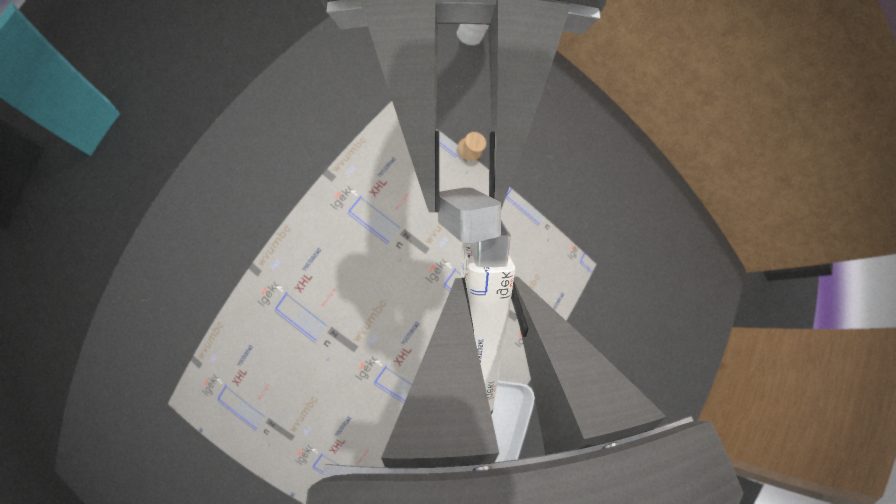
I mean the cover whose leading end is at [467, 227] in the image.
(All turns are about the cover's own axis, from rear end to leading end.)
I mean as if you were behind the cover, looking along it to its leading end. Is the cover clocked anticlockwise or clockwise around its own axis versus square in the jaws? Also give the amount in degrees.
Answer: Anticlockwise, 23 degrees

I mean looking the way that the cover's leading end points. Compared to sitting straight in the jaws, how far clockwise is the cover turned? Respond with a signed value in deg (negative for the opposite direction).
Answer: -23
